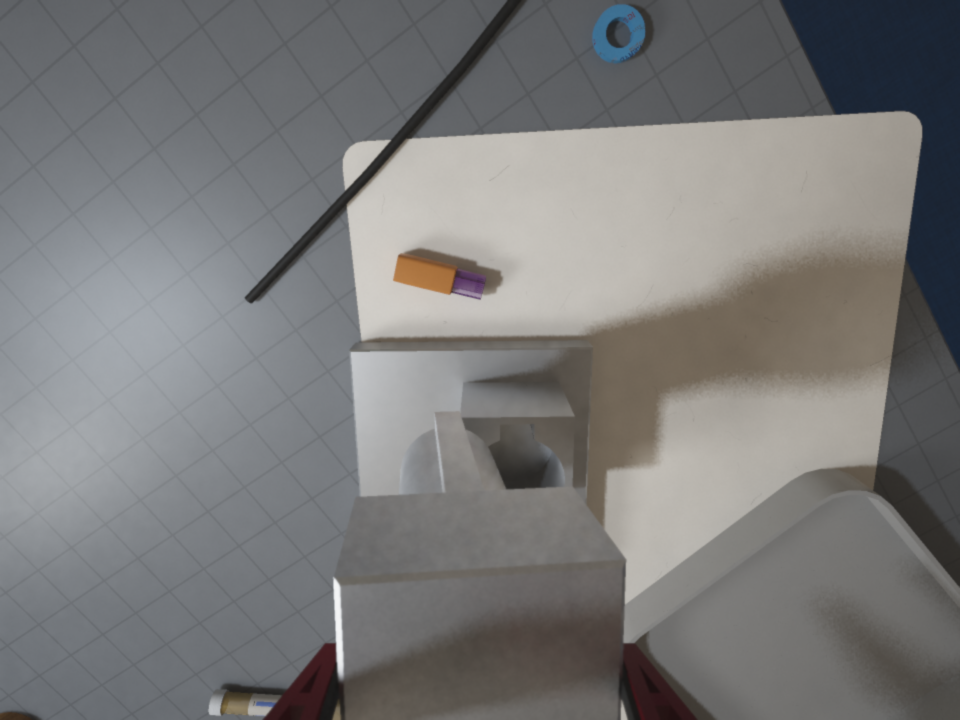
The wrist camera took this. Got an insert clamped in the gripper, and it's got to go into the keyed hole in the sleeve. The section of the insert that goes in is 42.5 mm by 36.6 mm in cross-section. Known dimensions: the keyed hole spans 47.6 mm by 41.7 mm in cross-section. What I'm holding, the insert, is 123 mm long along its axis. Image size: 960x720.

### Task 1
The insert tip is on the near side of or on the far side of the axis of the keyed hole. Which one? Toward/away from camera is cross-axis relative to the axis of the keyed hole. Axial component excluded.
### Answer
Near side
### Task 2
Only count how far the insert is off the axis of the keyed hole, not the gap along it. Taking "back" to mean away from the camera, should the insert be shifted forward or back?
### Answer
back
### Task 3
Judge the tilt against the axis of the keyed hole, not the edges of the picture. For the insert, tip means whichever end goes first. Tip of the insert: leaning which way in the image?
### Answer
Left
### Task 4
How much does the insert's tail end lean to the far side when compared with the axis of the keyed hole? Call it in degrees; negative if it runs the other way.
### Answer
-6
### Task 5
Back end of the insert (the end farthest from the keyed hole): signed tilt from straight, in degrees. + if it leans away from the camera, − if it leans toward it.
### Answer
-6°
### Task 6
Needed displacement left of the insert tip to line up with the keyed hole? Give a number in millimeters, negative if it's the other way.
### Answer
-28.3
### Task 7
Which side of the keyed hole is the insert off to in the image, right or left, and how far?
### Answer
Left, 28.3 mm
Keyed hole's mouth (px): [516, 482]
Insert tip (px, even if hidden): [447, 471]
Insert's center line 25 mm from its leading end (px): [451, 495]
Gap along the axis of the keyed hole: 20.9 mm
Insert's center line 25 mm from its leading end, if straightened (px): [443, 503]
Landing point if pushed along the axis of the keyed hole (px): [450, 449]
